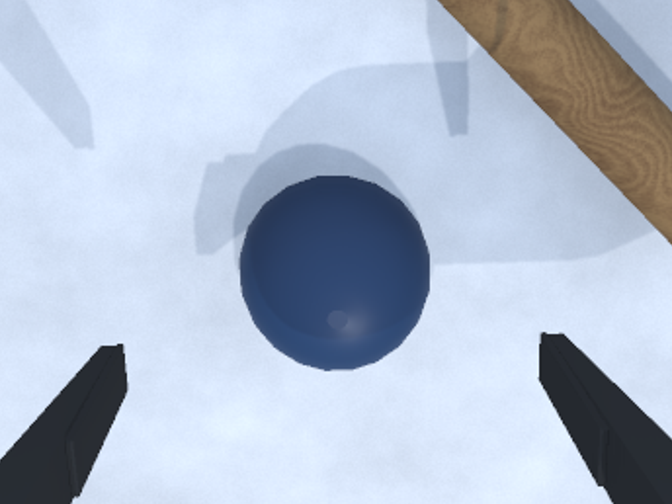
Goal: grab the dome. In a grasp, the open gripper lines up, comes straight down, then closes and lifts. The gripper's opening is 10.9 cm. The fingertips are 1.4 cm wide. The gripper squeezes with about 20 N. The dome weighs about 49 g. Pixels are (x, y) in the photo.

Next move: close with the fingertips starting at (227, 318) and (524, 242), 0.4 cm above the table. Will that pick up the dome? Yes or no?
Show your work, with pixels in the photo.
Way in: clear.
The fingers overlap it by 3.1 cm from their tips.
Width at the pads: 6.6 cm
Once gripped, the pads press on it about 5° from head-on.
Weight: about 49 g
Center of mass: (335, 283), 0.8 cm horizontally from the middle of where it's gripped
The pads can hold that.
Answer: Yes
